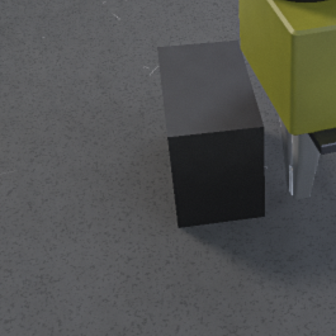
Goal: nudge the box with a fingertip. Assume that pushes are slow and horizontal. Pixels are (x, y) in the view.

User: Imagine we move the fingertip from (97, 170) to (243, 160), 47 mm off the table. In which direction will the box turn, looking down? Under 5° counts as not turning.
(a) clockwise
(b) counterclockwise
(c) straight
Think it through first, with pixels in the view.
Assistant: In the view, it goes mostly right.
The center of mass is at (209, 129). Projected to the push's height, it's at (208, 114).
The push's line passes below the center of mass.
Pushing right, below the center of mass, turns it counterclockwise.
Answer: b
